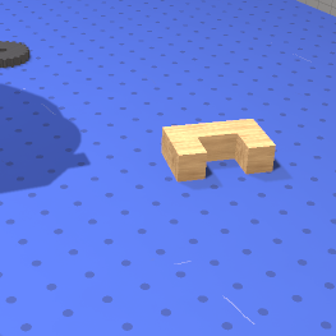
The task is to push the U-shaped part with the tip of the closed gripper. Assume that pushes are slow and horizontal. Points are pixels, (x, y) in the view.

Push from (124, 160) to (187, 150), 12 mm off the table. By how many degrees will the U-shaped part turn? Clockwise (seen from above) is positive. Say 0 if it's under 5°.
0
